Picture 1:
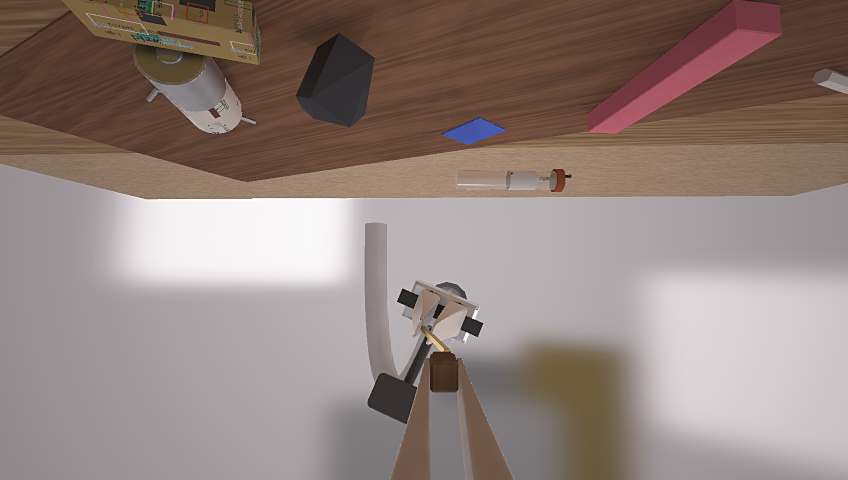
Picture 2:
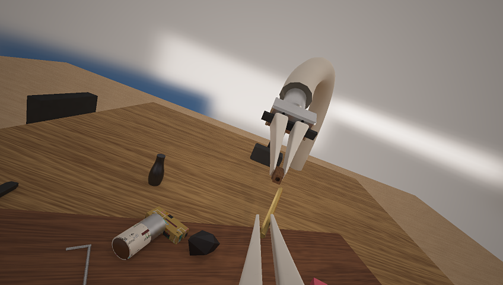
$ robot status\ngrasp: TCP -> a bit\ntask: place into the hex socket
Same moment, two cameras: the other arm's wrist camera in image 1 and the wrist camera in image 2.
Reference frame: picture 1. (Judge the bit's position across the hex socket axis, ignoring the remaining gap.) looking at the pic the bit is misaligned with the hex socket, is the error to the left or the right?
to the right

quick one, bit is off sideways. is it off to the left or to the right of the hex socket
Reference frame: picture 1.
to the right

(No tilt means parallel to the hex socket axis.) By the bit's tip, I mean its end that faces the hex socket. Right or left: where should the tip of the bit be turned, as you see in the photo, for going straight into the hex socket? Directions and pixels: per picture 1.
left

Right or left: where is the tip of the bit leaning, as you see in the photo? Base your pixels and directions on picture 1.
right

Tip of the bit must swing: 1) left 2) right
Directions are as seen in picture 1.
1

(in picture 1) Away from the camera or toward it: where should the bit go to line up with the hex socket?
Toward it

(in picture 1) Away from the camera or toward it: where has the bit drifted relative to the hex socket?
Away from it

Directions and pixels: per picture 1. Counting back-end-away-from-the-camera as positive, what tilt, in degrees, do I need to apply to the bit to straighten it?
2 degrees

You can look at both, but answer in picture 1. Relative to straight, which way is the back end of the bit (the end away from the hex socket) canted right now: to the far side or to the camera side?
Camera side
